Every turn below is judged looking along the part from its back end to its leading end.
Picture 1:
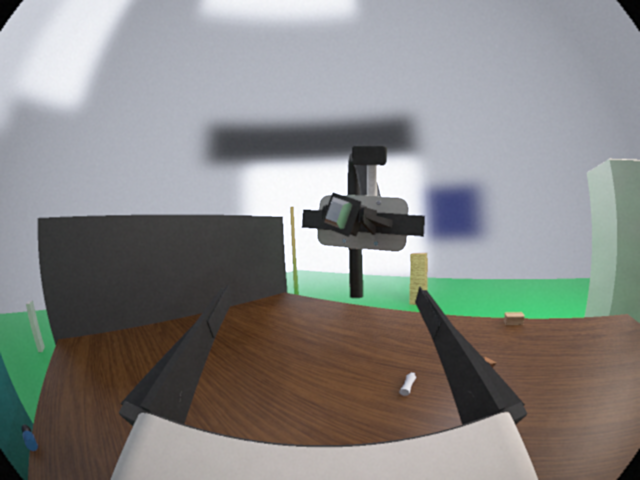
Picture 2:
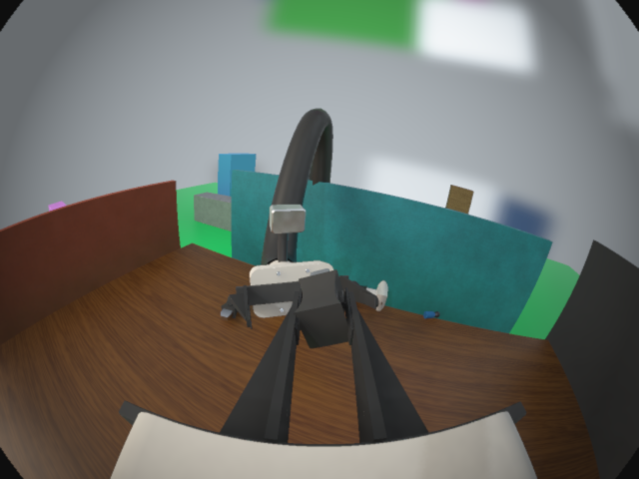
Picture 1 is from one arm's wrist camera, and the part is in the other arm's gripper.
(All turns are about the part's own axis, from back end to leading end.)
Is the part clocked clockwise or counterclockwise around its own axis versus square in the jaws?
counterclockwise
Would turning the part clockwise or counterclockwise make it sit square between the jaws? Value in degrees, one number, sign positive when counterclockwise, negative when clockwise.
-17
